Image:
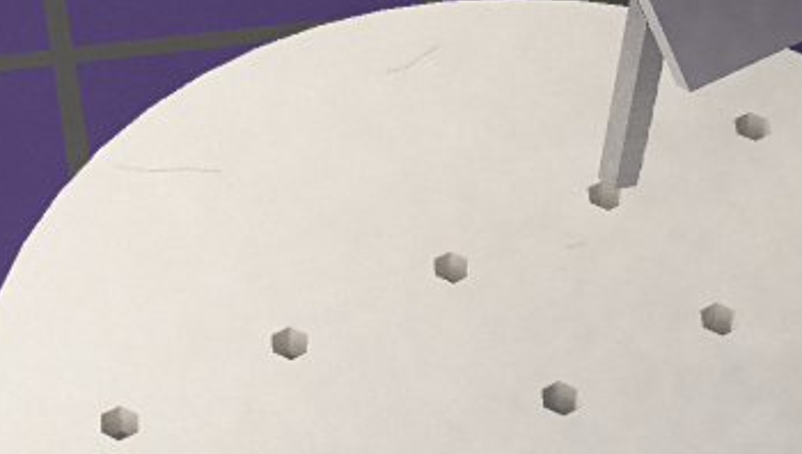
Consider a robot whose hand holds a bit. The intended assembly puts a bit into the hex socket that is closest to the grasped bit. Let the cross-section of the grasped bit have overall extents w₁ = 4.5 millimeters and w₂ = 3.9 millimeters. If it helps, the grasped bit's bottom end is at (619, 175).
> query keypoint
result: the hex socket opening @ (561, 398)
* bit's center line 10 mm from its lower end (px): (632, 107)
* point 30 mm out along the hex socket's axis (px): (604, 233)
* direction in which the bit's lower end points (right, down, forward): [0.07, 0.56, 0.83]
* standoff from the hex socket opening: 39.9 mm
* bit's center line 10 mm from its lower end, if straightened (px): (637, 105)
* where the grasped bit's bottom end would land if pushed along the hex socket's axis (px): (559, 402)
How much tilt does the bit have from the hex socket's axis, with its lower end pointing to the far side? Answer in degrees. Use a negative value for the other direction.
2
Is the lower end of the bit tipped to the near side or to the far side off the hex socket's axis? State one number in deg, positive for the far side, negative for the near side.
2
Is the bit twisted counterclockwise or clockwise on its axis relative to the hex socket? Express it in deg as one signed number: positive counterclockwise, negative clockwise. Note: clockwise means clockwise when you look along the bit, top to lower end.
-19
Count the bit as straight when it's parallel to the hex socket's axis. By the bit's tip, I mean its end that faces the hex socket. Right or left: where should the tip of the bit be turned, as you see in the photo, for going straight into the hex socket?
left
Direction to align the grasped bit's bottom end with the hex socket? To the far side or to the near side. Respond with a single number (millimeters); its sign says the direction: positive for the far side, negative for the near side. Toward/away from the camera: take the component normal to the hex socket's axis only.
0.7
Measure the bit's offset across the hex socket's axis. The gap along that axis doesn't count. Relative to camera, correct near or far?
Far
